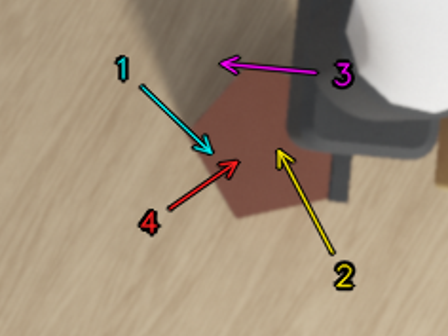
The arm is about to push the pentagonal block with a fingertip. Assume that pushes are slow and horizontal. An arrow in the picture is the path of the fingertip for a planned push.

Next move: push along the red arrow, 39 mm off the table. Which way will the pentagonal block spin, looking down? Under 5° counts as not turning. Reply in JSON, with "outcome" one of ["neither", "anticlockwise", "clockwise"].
{"outcome": "neither"}

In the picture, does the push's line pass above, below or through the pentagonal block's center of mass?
Through it

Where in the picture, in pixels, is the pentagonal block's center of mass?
[266, 141]

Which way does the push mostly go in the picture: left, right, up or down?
right
